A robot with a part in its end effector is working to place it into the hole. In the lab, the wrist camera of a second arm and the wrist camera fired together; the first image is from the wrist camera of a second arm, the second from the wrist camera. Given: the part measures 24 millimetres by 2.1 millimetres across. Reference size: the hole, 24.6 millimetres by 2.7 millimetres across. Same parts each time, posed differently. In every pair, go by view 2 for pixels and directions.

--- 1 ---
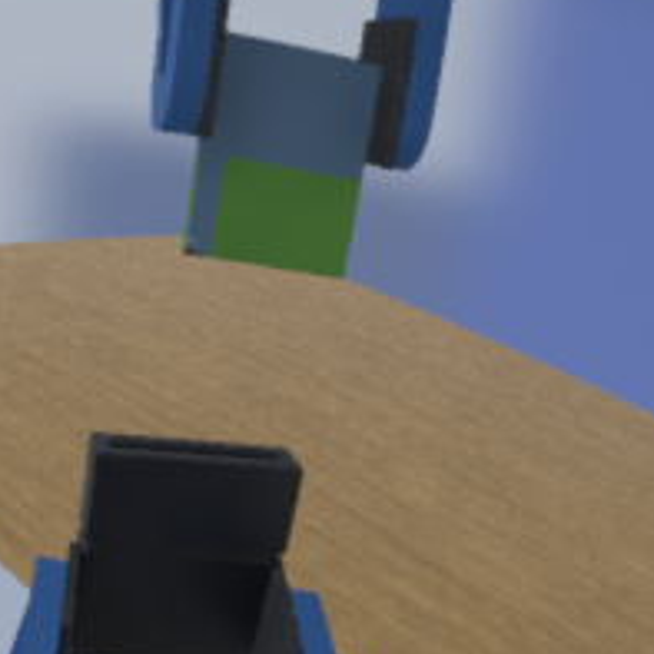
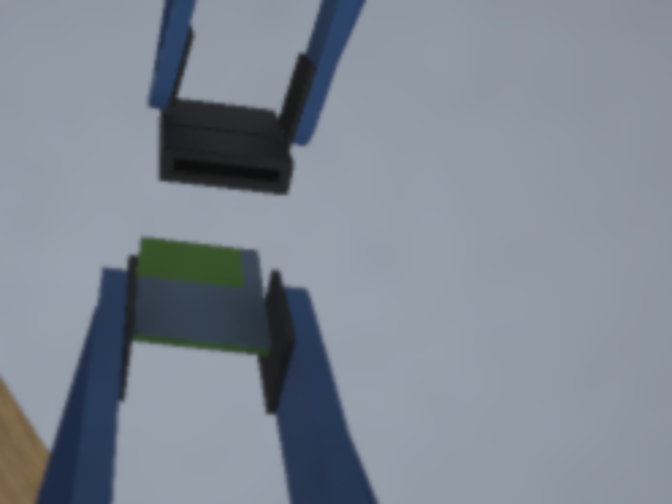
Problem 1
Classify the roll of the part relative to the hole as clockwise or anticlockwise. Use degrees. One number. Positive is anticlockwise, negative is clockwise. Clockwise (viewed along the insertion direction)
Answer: 0
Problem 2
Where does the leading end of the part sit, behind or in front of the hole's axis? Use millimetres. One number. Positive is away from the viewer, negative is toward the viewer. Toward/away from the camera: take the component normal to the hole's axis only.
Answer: +3
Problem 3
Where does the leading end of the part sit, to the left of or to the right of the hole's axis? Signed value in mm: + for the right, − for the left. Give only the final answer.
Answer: -8
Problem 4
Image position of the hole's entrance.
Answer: [226, 172]
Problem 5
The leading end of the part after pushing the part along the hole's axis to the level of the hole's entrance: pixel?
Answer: [194, 189]

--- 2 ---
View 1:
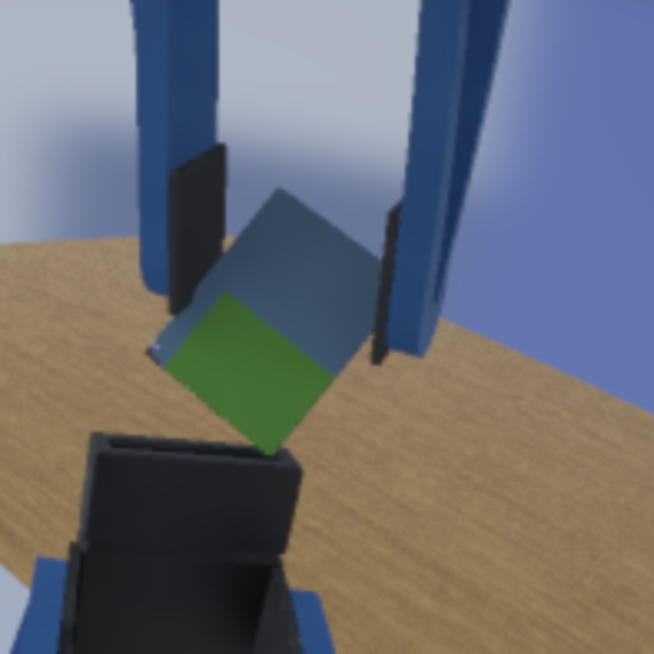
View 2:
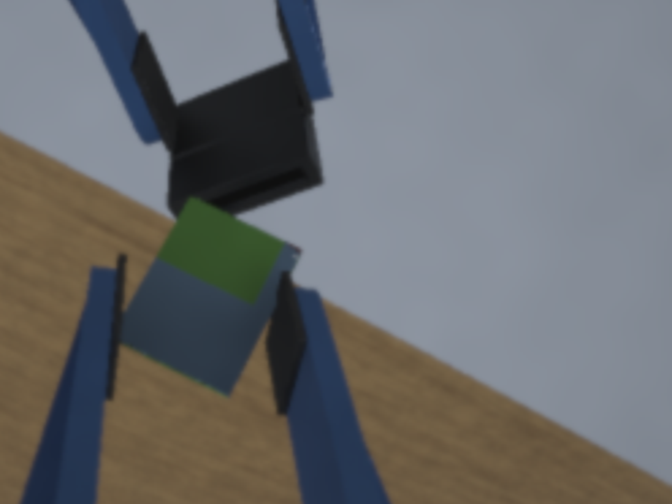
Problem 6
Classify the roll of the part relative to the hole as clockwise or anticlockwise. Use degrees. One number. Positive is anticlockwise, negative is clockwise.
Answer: -35
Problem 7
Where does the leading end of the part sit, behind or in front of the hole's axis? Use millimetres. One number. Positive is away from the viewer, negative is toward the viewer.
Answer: +2
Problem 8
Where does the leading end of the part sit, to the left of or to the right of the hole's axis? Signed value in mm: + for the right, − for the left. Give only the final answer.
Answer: 0
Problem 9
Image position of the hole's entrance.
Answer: [244, 195]
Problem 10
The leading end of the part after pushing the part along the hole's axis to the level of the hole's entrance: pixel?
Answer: [245, 203]

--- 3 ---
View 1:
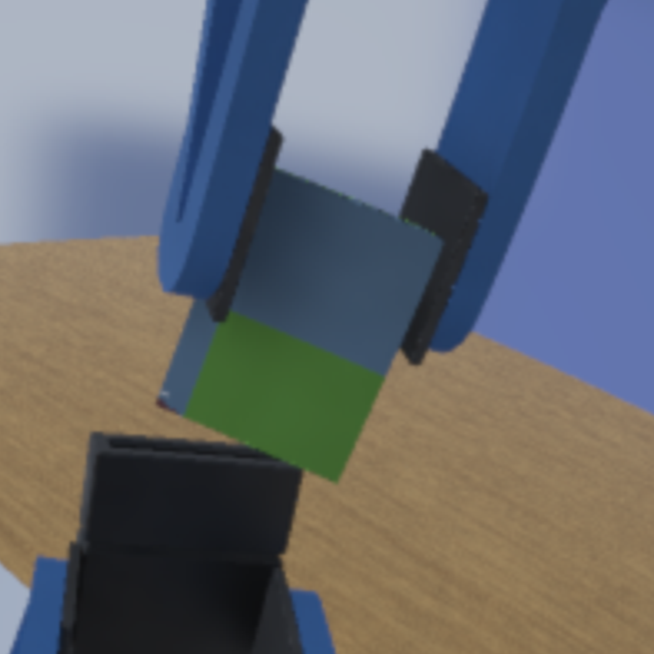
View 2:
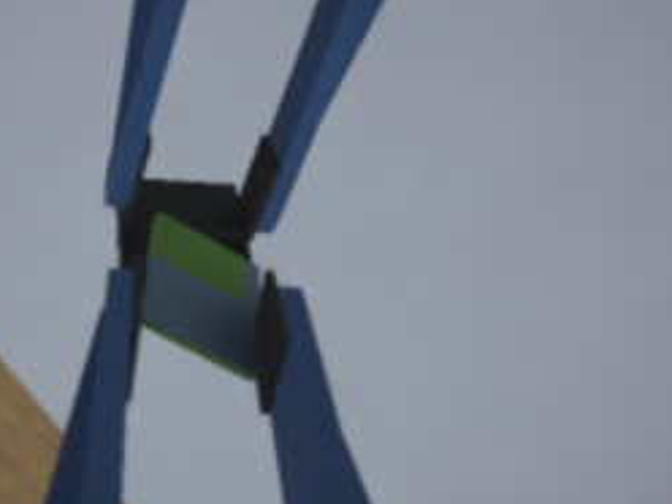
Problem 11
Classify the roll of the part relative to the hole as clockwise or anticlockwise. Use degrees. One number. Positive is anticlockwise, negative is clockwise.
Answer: -23
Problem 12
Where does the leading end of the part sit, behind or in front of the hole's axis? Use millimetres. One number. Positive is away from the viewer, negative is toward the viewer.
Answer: -21
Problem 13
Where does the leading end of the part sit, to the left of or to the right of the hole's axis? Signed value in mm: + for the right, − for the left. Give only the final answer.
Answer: +6
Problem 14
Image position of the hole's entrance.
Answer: [187, 288]
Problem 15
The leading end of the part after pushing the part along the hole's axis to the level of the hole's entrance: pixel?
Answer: [203, 212]

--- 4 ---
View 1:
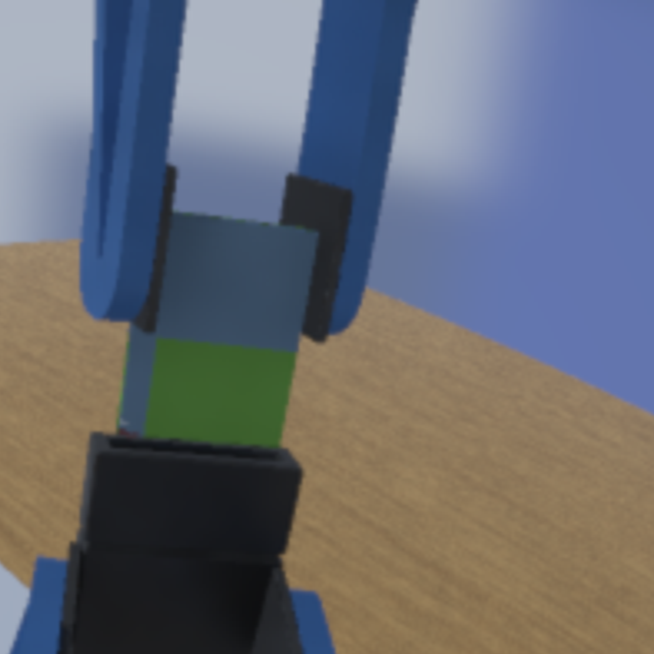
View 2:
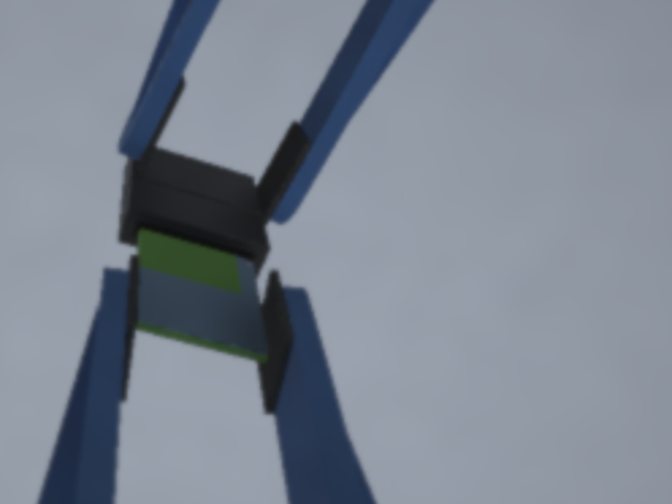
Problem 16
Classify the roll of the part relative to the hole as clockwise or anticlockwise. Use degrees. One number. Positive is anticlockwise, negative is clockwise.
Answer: 0
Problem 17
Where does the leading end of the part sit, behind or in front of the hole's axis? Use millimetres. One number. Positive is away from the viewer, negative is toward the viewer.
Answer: 0
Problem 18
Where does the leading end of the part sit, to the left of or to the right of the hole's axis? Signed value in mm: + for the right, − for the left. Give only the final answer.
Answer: 0
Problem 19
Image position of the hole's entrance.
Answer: [194, 245]
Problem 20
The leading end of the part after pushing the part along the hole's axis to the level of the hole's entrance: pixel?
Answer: [195, 244]

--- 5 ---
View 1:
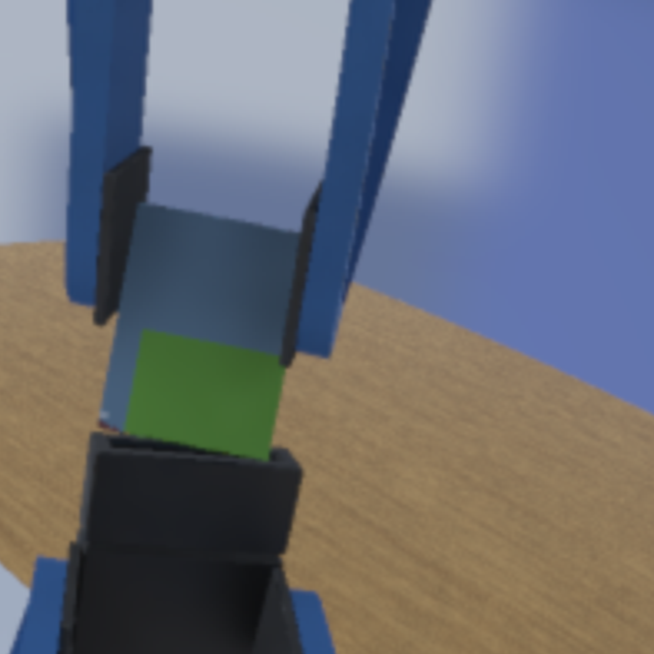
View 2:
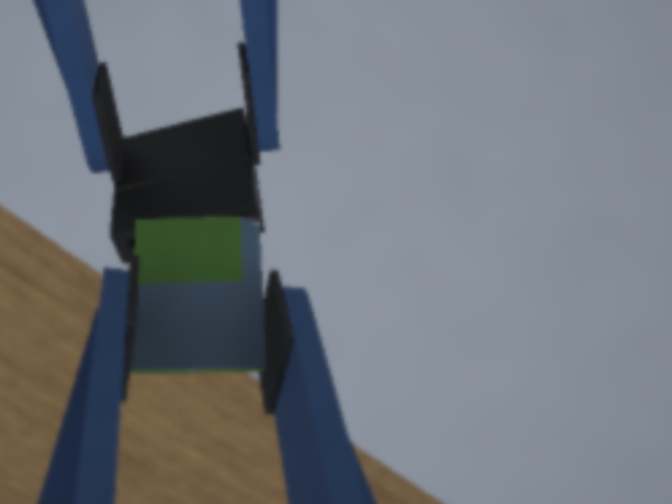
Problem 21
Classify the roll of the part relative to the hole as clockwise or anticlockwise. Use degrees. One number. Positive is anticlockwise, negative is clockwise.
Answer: -13
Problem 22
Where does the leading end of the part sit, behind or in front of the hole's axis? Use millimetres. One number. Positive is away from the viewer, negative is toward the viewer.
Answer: -6
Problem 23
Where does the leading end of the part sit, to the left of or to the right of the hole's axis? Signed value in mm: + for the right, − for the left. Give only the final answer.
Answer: +2
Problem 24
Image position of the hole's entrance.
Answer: [187, 234]
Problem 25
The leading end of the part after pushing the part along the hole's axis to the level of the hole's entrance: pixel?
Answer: [197, 212]

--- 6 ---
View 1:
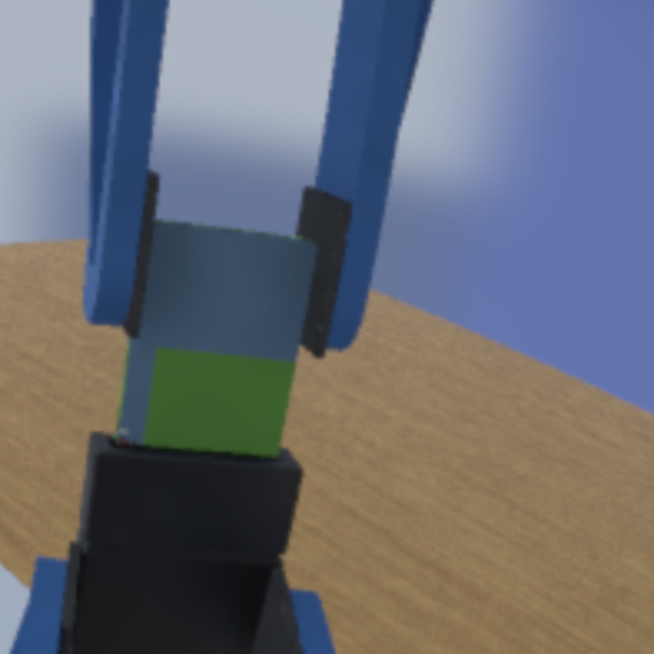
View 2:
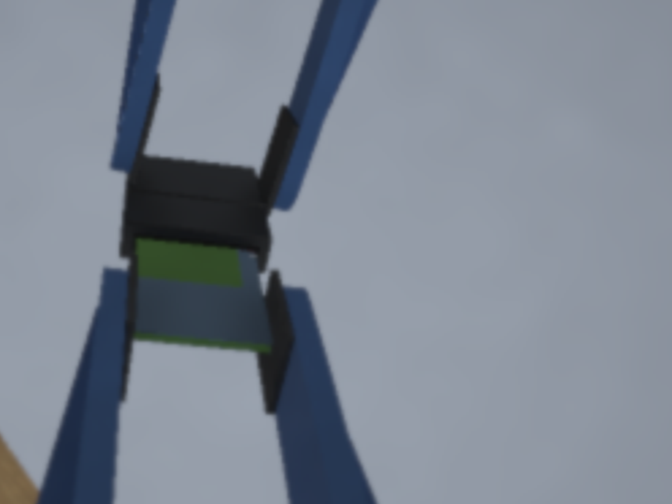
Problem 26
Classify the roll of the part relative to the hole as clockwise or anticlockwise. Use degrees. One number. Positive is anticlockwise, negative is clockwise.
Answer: 0
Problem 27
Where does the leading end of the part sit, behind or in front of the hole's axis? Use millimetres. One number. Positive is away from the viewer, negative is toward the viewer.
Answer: 0
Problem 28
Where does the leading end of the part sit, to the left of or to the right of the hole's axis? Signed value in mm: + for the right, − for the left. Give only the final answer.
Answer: 0
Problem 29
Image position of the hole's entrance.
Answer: [195, 248]
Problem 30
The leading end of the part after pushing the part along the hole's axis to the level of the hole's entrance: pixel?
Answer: [195, 248]
